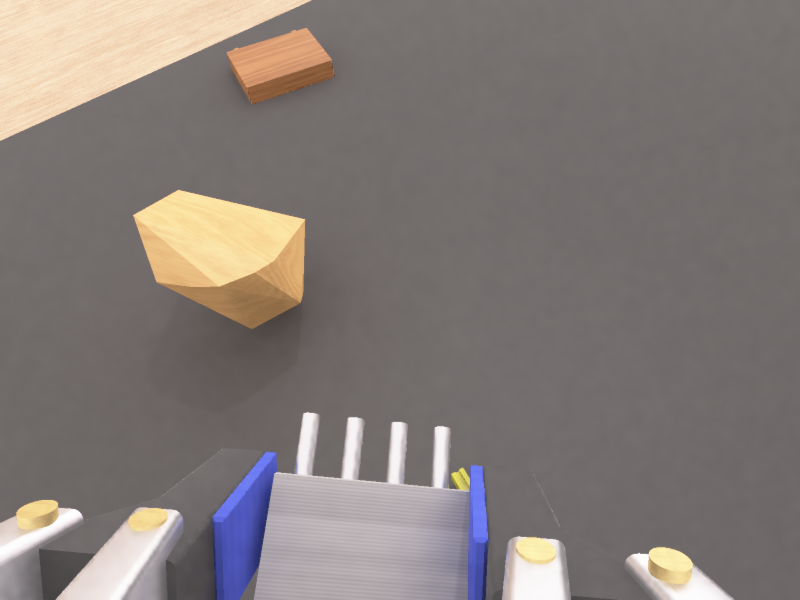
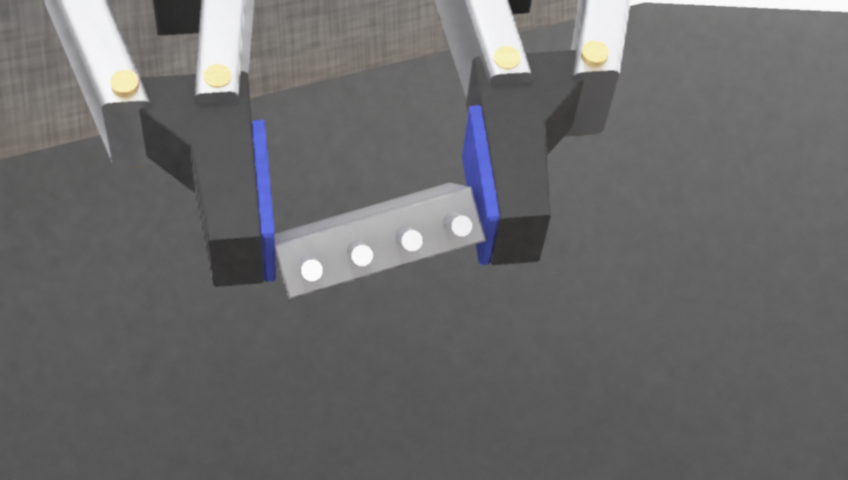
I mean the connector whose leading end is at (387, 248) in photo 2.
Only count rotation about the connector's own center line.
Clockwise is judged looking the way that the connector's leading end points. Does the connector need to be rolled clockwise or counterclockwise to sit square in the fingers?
Counterclockwise
